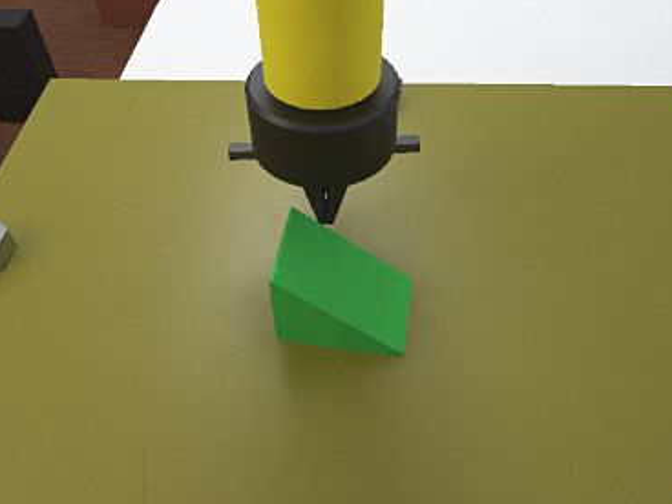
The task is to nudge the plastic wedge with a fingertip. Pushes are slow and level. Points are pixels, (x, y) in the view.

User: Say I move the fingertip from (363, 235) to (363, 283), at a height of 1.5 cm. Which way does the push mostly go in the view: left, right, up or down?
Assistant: down

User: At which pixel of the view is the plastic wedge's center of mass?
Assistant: (327, 288)

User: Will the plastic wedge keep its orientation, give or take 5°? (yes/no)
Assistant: no
